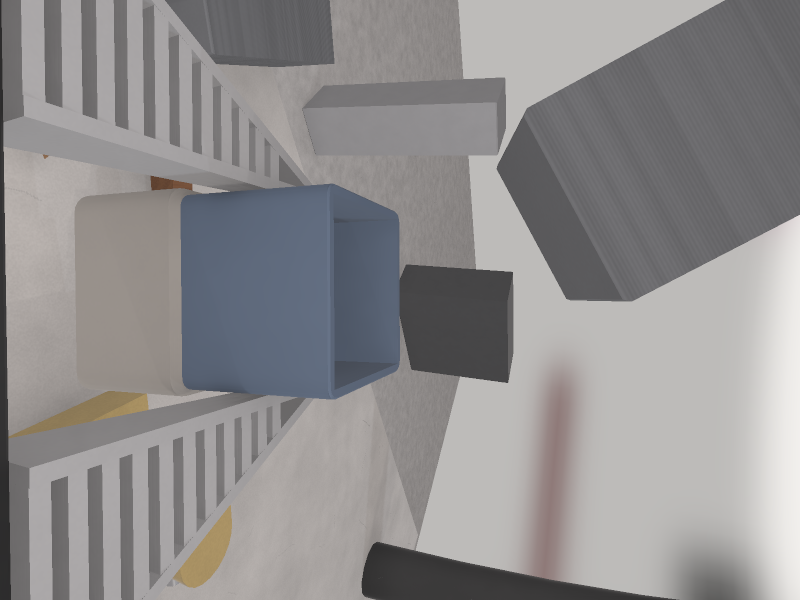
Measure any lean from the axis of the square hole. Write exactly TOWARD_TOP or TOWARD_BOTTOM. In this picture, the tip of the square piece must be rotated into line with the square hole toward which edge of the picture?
TOWARD_TOP

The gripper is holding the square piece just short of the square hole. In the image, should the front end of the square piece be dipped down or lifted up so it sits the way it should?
up

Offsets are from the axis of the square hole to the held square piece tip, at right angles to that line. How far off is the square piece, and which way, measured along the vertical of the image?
14 mm toward the top

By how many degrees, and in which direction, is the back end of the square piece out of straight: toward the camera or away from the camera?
17°, away from the camera

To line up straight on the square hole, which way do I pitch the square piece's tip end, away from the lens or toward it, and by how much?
Away from the lens, 17°
